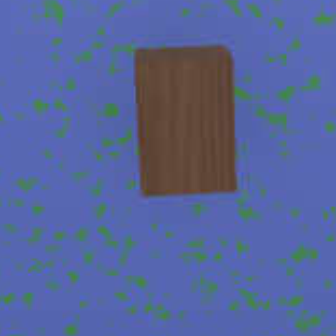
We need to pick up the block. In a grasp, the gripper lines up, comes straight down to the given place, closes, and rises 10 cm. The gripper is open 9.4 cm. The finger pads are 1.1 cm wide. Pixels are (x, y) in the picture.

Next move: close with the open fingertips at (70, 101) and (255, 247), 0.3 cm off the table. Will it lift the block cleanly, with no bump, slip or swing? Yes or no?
No
